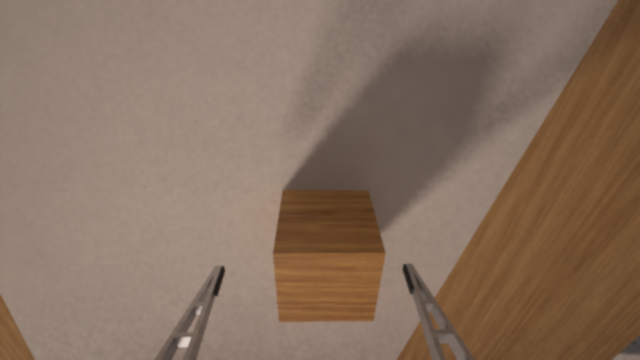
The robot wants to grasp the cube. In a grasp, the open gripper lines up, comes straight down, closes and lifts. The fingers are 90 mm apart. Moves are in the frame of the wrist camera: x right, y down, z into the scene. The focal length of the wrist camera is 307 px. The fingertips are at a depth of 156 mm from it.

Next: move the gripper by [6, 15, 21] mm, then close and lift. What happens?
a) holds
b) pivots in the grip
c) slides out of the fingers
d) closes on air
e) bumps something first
a

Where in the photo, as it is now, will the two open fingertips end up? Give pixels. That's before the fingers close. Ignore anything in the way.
[247, 283] and [403, 281]
